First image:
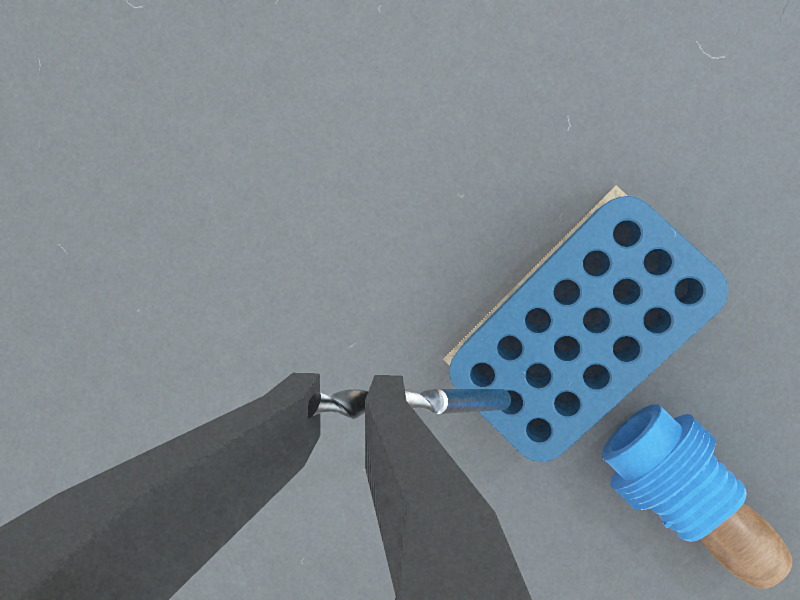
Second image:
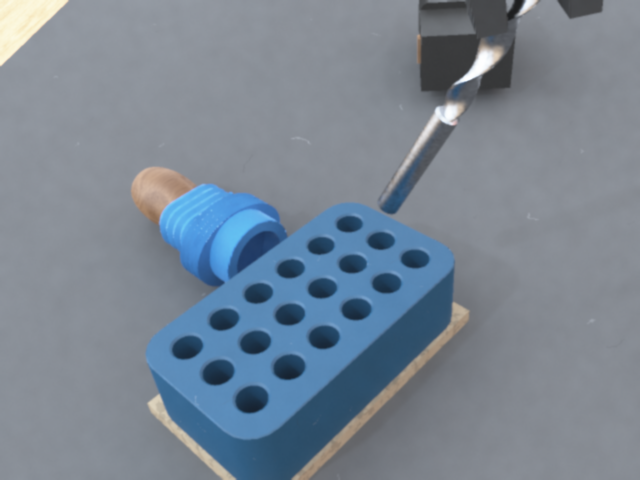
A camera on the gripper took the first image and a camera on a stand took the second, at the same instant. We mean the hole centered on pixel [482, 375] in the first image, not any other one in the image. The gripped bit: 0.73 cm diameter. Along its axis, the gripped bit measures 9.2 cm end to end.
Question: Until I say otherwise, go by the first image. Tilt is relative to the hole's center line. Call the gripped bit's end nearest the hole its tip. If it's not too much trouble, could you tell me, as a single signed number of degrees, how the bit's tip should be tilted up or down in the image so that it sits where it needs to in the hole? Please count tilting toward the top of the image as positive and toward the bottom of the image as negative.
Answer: +10°
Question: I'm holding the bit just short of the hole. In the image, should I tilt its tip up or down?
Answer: Up
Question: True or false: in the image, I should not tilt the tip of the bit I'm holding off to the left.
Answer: False
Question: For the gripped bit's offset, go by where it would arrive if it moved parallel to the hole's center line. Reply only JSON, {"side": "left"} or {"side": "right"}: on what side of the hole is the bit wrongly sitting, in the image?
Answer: {"side": "right"}
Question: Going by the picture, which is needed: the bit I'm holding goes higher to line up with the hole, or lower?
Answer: higher
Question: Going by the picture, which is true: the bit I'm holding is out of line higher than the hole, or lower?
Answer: lower
